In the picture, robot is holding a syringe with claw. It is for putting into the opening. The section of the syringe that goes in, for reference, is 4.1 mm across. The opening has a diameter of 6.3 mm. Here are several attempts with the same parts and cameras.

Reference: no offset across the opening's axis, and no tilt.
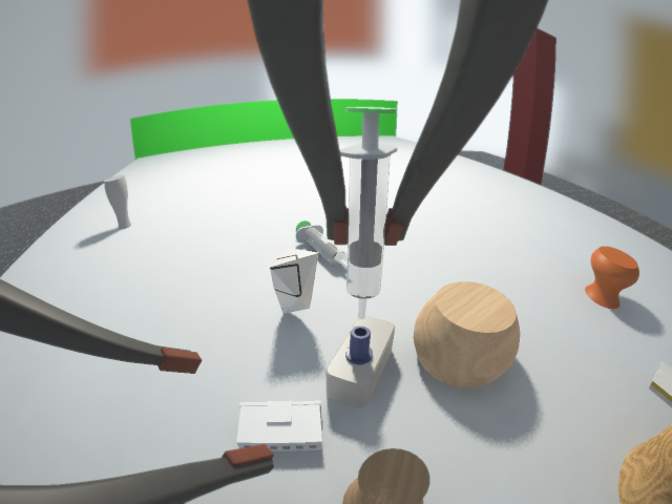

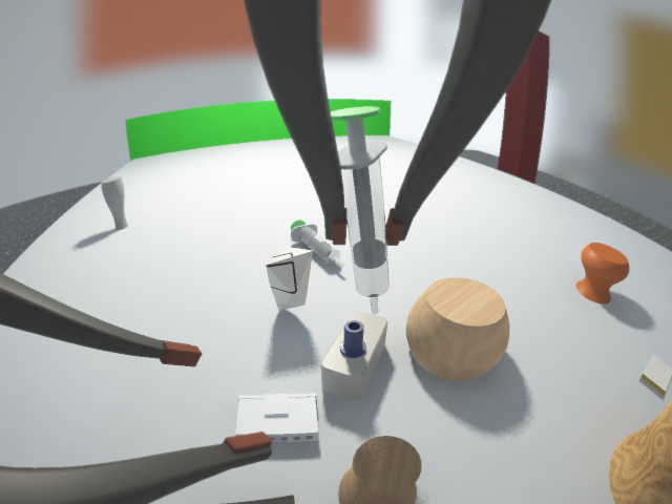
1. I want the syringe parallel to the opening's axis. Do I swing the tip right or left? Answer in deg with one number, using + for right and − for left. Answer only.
-7.7
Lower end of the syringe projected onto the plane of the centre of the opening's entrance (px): [373, 329]

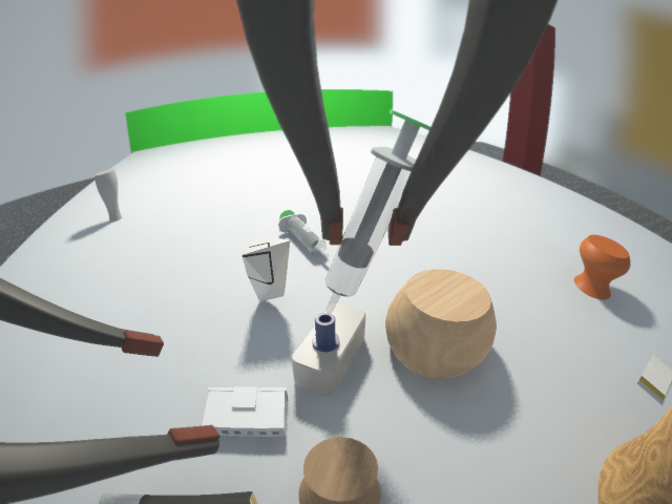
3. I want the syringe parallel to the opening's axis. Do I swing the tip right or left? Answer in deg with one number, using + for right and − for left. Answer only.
19.9
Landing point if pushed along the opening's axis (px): [329, 320]
